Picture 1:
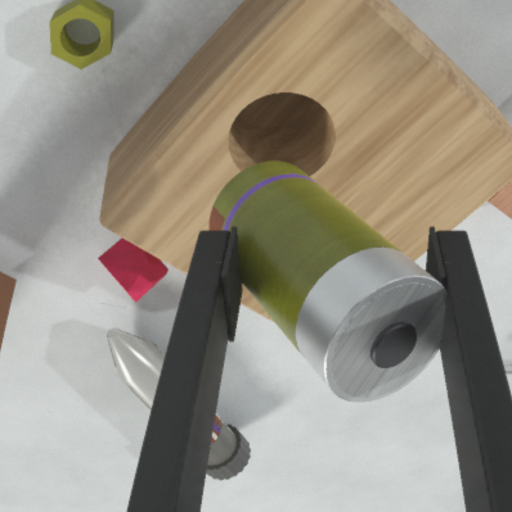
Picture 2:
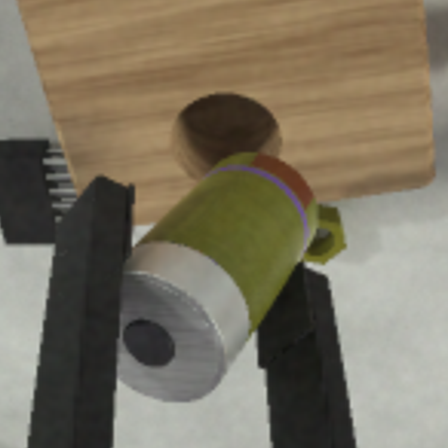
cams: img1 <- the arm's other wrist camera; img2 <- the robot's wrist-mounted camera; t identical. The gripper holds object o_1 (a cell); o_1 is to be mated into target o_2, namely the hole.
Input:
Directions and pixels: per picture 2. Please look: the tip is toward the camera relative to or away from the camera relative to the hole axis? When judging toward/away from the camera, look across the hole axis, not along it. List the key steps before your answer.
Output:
Picture 2: tip at [259, 208], hole at [225, 142]
Picture 1: tip at [263, 215], hole at [282, 140]
Let g be the gap along the axis, d the offset away from picture 2's camera, and s the offset to the right in picture 2
s ≈ 7.9 mm
In picture 2 it looks 13.5 mm out along the axis: 0.51 g + 0.86 d - 0.04 s = 13.5
In picture 1 it looks 15.2 mm out along the axis: 0.52 g - 0.77 d + 0.38 s = 15.2
Solving: g = 25.2 mm, d = 1.1 mm
Answer: away
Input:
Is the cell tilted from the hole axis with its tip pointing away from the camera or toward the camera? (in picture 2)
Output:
away
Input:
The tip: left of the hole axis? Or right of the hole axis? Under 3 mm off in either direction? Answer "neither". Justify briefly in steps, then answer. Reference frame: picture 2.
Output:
Tip at [259, 208], hole at [225, 142]
Gap along the axis ≈ 25.2 mm
Pushed straight in, it lands at [259, 147]
Its miss has a component of 33.3 px right
Scale that way ≈ 4.2 px/mm
Offset = 33.3 / 4.2 = 7.9 mm
Answer: right
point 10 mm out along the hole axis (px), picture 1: [286, 161]
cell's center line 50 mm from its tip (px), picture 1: [392, 343]
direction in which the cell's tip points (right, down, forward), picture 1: [-0.51, -0.50, 0.71]
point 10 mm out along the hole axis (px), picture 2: [224, 164]
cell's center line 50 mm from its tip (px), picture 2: [150, 341]
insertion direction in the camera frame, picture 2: [0.09, -0.45, 0.89]
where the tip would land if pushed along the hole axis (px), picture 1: [254, 155]
